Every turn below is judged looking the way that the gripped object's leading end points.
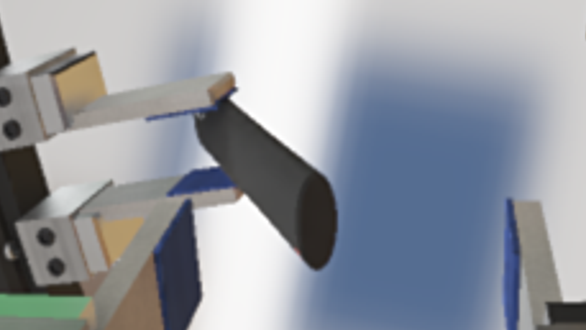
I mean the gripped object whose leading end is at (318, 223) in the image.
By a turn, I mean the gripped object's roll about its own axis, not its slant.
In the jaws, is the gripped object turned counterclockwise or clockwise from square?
Counterclockwise
